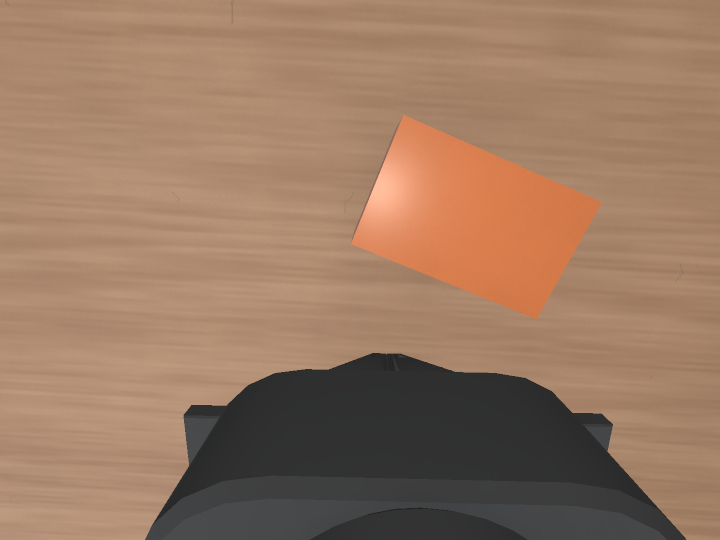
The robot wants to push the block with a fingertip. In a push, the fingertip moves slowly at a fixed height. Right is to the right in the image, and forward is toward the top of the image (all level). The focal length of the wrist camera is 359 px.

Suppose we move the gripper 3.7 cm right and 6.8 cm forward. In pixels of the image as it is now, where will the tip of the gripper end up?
(486, 207)

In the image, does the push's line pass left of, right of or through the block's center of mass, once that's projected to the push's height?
Right of it

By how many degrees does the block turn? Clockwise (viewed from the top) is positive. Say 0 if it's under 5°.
-21

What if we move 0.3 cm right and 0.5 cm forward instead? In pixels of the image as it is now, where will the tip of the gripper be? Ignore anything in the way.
(393, 357)

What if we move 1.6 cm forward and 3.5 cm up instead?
(392, 379)

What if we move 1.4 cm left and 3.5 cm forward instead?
(353, 288)

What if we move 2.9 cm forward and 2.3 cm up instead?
(391, 326)

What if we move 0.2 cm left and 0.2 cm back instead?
(381, 373)
